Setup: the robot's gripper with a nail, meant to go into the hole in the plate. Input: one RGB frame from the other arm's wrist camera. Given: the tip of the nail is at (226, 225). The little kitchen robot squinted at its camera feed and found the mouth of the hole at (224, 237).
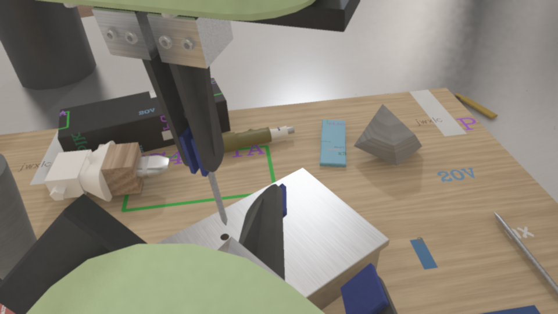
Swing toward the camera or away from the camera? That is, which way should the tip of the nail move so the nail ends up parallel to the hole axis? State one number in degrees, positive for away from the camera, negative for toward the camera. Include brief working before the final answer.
If it were straight, the nail would be seen about 42° from end-on
It's seen about 37° from end-on
Its tail end leans 42 - 37 = 5° toward the camera, so its tip points away from the camera
Answer: -5
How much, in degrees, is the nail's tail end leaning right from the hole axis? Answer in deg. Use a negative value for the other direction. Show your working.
Tip at (226, 225)
30 mm back along its center line: (215, 188)
If it were straight, that would be at (218, 184)
The difference has a component of 4.1 px left
At about 2.08 px/mm, that's 4.1 / 2.08 = 2.0 mm
Its tail end leans asin(2.0 / 30) = 4° that way, so its tip points right
Answer: -4
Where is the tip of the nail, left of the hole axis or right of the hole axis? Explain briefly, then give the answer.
Tip at (226, 225), hole at (224, 237)
Gap along the axis ≈ 6.2 mm
Pushed straight in, it lands at (227, 232)
Its miss has a component of 3.3 px right
Scale that way ≈ 1.86 px/mm
Offset = 3.3 / 1.86 = 1.8 mm
Answer: right
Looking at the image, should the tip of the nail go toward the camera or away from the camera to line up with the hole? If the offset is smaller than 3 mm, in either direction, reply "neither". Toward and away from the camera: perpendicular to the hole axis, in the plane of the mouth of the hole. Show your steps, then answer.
Tip at (226, 225), hole at (224, 237)
Gap along the axis ≈ 6.2 mm
Pushed straight in, it lands at (227, 232)
Its miss has a component of 3.4 px away from the camera
Scale that way ≈ 1.41 px/mm
Offset = 3.4 / 1.41 = 2.4 mm
Answer: neither
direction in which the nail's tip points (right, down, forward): [0.08, 0.71, 0.70]
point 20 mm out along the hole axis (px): (220, 211)
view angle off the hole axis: 41°
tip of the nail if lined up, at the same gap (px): (223, 229)
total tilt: 6°
